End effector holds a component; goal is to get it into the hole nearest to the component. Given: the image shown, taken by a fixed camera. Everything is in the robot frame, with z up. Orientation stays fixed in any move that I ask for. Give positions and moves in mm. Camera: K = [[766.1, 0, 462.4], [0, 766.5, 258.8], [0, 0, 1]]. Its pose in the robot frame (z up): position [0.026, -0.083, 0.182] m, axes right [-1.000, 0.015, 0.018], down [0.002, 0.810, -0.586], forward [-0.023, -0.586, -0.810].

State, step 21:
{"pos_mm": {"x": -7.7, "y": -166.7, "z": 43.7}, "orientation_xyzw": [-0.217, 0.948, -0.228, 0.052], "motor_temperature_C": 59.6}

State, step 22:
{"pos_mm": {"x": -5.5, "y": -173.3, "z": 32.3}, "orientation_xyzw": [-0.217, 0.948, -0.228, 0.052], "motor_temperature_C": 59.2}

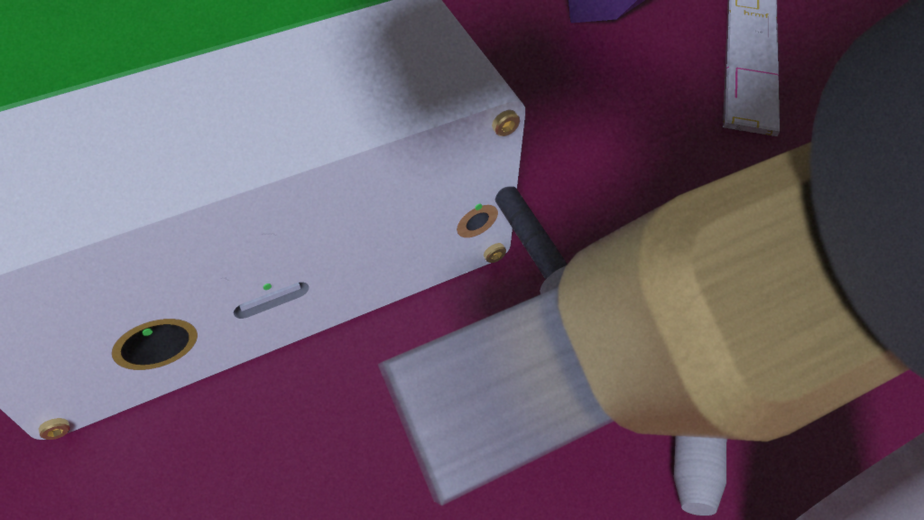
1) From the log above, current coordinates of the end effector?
{"x": -5.5, "y": -173.3, "z": 32.3}
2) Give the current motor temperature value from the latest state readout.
59.2 C
